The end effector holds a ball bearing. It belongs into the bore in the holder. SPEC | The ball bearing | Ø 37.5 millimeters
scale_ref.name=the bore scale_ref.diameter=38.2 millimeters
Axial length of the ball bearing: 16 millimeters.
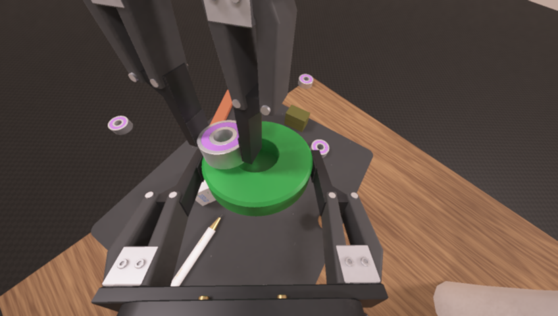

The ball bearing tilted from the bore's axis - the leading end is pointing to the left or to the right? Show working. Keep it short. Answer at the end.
Leading end at (228, 150)
10 mm back along its center line: (225, 141)
If it were straight, that would be at (226, 142)
The difference has a component of 0.8 px to the left
At about 1.36 px/mm, that's 0.8 / 1.36 = 0.6 mm
Its rear end leans asin(0.6 / 10) = 3° that way, so its leading end points to the right
=> right

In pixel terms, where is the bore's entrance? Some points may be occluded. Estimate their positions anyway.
(256, 153)

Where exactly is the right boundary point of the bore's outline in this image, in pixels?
(278, 149)

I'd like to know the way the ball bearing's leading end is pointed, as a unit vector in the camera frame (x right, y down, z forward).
[0.04, 0.67, 0.74]

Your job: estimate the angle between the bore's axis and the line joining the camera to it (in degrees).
41°

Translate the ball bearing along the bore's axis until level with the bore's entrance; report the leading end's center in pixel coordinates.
(230, 156)
